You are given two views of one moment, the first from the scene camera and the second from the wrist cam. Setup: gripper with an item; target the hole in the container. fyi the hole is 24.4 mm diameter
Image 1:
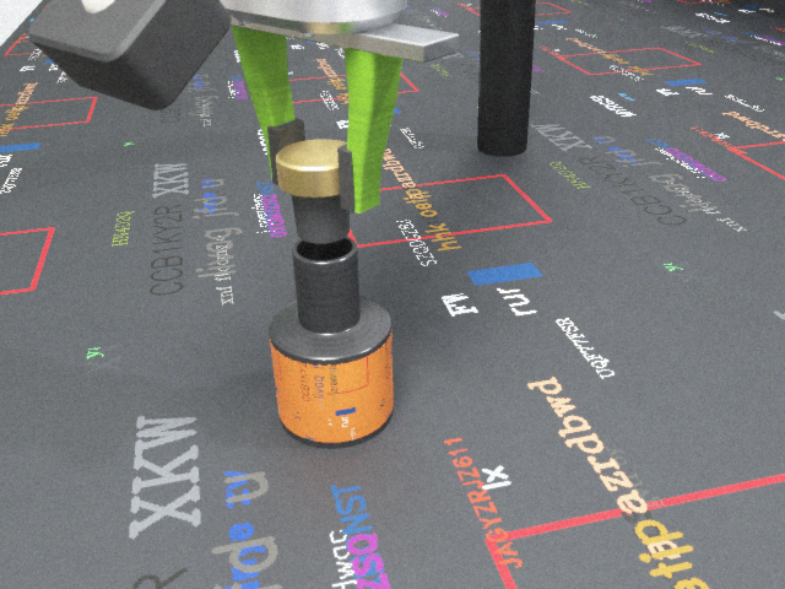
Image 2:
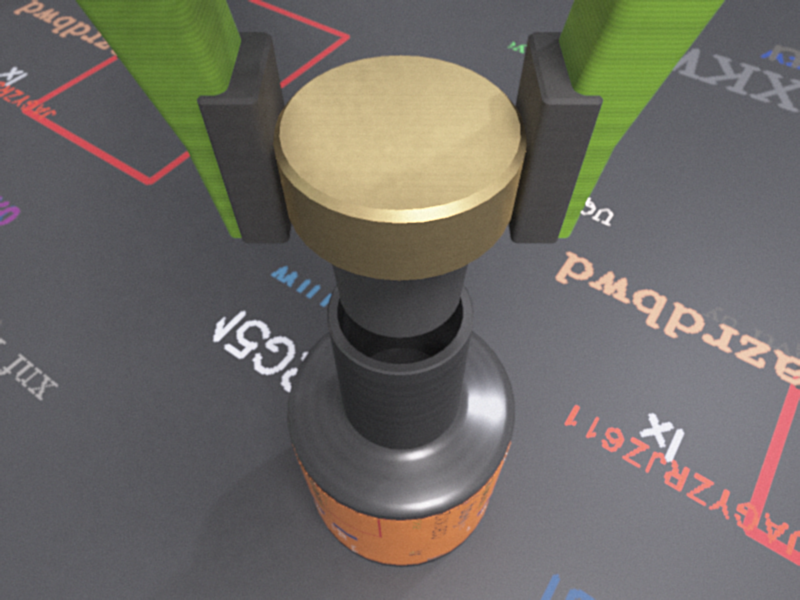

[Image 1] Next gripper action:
It's lined up and straight, so push it straight in.
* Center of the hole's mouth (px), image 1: (324, 247)
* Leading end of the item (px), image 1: (323, 231)
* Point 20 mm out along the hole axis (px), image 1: (321, 205)
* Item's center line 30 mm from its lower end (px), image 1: (318, 165)
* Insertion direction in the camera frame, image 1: [0.03, 0.86, 0.50]
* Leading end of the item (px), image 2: (400, 285)
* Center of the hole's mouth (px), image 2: (400, 308)
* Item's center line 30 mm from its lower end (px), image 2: (400, 156)
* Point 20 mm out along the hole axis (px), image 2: (399, 239)
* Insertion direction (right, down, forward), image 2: [0.01, 0.59, 0.81]
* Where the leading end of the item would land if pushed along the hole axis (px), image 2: (400, 309)
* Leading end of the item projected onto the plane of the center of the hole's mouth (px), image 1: (324, 247)
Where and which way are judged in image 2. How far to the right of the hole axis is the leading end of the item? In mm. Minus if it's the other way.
0.0
